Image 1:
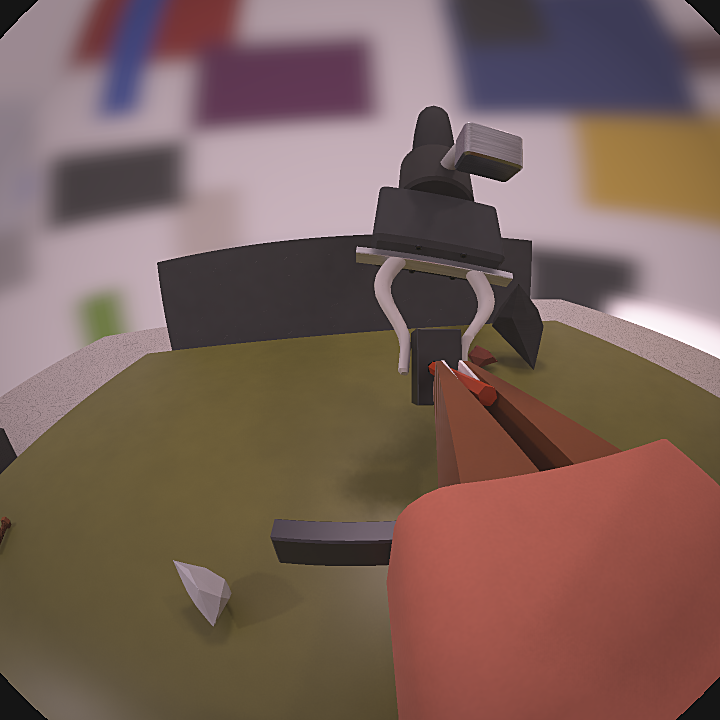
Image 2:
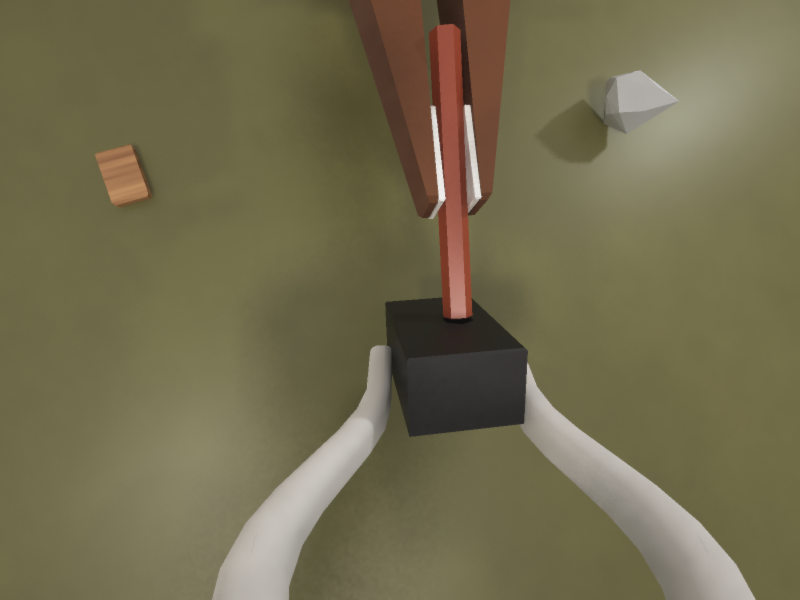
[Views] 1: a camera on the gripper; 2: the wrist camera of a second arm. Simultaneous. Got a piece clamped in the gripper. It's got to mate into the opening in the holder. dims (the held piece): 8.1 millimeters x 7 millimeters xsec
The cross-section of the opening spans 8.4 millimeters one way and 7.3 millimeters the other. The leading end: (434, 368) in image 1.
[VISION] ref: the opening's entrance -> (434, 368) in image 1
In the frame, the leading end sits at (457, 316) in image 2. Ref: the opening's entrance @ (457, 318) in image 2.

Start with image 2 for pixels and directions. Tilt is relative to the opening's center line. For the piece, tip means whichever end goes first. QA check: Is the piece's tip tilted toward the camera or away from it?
The tip is tilted 9.1° toward the camera.

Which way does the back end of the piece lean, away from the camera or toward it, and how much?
Away from the camera, 9.1 degrees.

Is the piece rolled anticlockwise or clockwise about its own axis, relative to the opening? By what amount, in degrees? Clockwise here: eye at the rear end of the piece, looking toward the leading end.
19.0° anticlockwise

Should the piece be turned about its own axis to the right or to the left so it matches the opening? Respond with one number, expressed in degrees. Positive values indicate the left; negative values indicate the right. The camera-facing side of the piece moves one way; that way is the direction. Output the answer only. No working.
19.0

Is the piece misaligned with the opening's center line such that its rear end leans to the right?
No

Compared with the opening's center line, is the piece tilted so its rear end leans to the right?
No
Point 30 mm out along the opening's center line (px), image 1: (449, 366)
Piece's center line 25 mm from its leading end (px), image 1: (447, 374)
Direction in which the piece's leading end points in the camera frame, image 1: [-0.02, -0.10, 1.00]
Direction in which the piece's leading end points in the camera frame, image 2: [0.06, 0.99, 0.13]
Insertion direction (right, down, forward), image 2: [0.04, 0.96, 0.29]
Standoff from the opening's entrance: 0.08 cm
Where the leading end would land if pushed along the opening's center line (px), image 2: (457, 318)
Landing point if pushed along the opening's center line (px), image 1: (434, 368)
